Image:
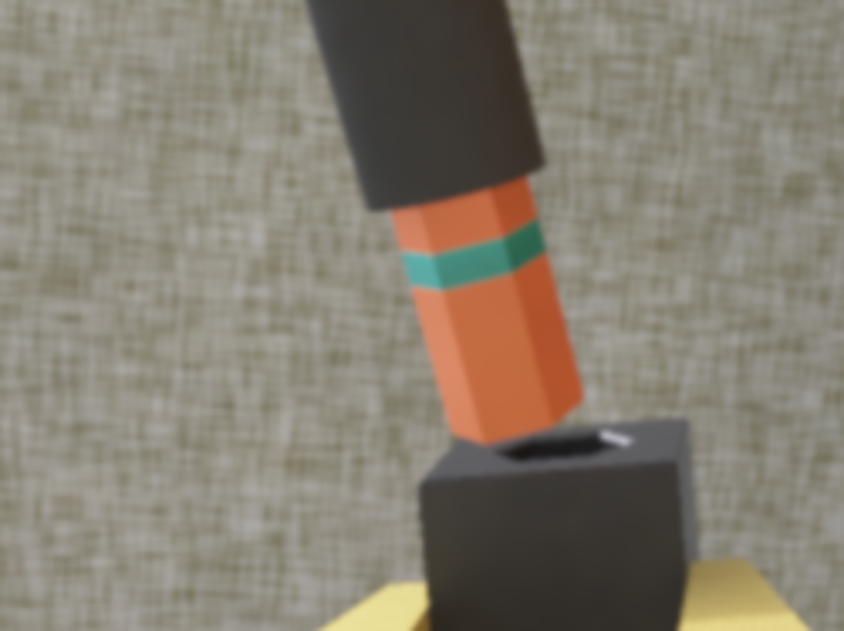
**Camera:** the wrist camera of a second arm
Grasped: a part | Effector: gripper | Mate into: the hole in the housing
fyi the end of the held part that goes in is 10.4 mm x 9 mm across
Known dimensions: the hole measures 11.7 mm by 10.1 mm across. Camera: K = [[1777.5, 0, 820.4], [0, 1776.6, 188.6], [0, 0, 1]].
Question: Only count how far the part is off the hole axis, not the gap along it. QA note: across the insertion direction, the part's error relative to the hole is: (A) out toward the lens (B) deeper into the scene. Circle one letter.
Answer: A
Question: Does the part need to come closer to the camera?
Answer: No.
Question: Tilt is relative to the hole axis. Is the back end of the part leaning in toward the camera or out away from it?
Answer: toward
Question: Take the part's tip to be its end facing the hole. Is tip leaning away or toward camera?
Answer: away
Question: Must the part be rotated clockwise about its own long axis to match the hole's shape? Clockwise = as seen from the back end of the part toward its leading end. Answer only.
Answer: Yes
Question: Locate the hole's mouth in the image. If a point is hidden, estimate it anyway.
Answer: [561, 446]
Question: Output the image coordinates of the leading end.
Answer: [519, 418]
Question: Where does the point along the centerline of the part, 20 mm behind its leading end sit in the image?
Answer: [452, 170]
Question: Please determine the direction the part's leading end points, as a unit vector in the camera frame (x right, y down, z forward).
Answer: [0.22, 0.95, 0.21]
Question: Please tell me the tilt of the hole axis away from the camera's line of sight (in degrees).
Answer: 79
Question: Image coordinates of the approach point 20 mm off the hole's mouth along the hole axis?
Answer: [542, 220]
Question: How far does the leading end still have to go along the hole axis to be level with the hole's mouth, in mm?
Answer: 6 mm
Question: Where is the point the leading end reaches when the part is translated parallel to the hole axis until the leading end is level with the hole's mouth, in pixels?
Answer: [526, 495]
